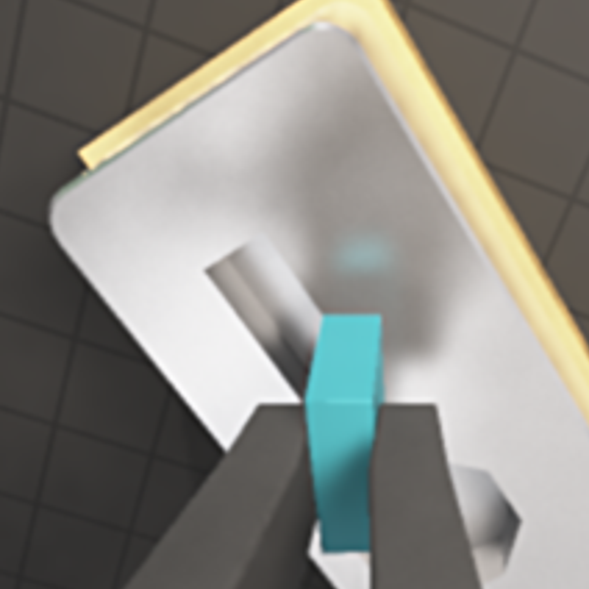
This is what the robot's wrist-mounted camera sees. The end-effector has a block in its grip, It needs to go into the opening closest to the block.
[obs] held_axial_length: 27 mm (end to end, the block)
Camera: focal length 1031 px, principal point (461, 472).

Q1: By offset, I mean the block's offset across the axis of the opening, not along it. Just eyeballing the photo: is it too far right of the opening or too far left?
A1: It's too far right.

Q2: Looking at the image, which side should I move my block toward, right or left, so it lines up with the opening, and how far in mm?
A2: Left, 14.6 mm

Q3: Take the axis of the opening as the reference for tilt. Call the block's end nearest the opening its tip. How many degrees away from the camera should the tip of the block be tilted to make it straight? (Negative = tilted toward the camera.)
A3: 7.3°

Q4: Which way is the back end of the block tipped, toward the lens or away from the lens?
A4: Away from the lens

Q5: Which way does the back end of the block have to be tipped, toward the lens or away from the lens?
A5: Toward the lens

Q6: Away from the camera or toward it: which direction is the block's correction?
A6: Toward the camera.

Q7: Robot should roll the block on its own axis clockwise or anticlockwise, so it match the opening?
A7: anticlockwise

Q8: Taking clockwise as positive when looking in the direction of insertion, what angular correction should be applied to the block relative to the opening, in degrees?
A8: -30.8°
